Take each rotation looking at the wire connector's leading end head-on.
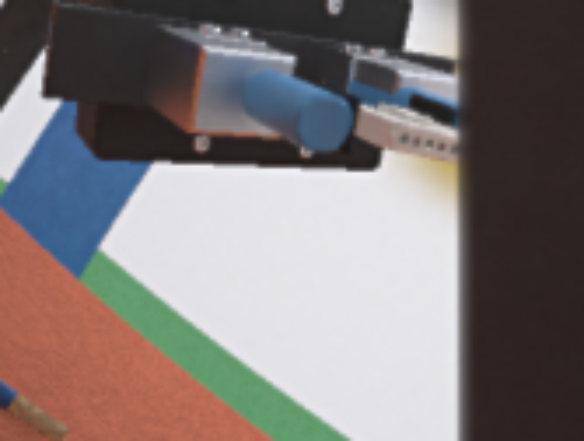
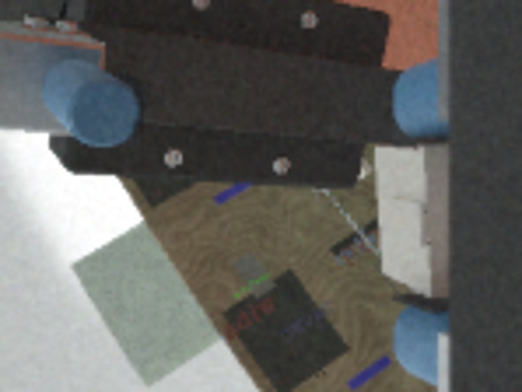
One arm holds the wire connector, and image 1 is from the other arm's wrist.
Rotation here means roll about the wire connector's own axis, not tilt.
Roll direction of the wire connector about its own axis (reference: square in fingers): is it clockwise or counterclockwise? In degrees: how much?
5.9° clockwise
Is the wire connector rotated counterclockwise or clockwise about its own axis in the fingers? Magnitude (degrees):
5.9° clockwise
